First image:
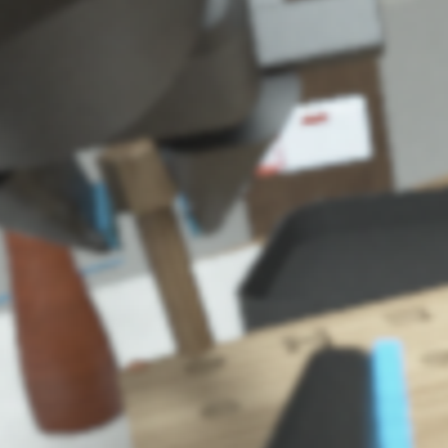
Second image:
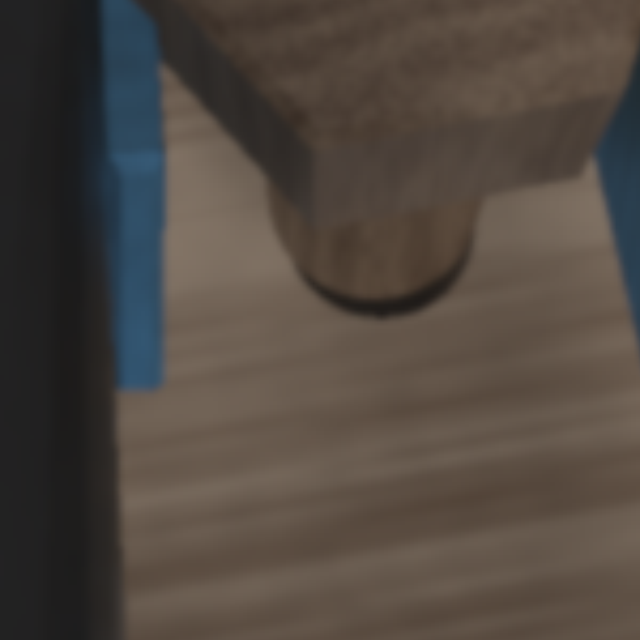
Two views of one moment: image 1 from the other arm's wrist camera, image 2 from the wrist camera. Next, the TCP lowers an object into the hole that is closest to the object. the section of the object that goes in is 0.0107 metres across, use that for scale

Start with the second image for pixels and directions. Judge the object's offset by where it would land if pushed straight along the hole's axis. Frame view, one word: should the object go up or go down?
up

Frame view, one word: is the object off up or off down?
down

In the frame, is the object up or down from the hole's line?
It's down from the line in the frame.

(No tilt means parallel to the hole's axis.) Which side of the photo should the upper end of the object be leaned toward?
The right.

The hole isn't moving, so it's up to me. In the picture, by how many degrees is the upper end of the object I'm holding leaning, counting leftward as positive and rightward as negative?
5.0°

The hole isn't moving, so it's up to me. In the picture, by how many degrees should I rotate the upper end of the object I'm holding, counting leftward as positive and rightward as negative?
-5.0°

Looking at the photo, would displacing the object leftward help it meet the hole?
No

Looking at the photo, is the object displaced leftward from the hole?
Yes
